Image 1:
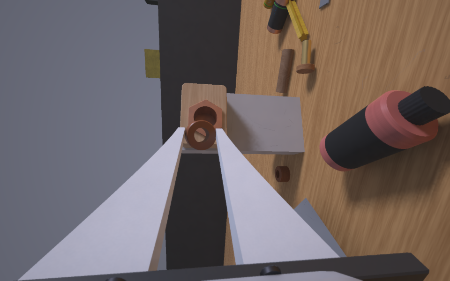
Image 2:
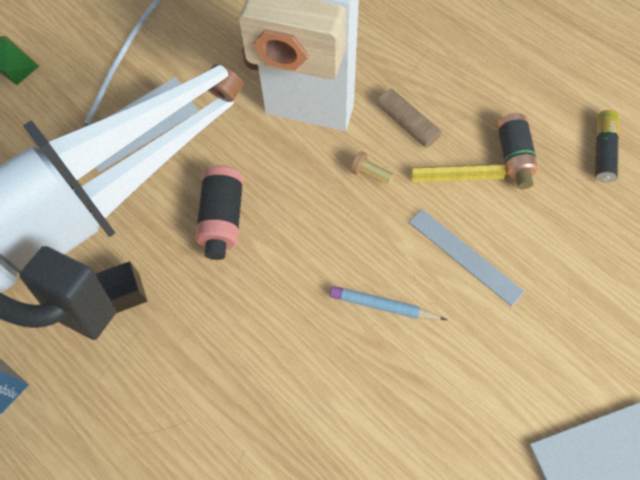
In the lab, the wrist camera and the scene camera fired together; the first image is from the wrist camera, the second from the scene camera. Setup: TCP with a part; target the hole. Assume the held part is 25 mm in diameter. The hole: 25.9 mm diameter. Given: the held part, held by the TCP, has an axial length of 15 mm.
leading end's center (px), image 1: [198, 134]
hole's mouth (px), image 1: [205, 117]
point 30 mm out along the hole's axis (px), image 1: [206, 107]
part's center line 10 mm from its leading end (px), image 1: [200, 135]
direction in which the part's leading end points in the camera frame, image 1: [-0.32, -0.05, 0.95]
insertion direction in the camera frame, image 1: [-0.14, 0.20, 0.97]
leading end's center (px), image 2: [228, 75]
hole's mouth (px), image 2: [280, 52]
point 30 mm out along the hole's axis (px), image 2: [268, 85]
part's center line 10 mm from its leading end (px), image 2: [220, 86]
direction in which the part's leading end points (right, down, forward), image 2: [0.48, -0.86, 0.17]
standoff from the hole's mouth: 34 mm
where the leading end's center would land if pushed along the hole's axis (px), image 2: [242, 38]
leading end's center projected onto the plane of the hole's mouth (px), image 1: [198, 141]
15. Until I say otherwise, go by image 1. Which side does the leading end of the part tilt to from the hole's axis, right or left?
left
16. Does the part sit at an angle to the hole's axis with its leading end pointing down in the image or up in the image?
up
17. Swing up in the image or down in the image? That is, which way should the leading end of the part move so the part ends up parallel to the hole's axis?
down
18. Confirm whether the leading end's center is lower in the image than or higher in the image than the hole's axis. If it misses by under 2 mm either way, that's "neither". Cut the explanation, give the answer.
lower
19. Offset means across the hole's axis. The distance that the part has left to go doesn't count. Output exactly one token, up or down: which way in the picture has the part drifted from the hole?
down
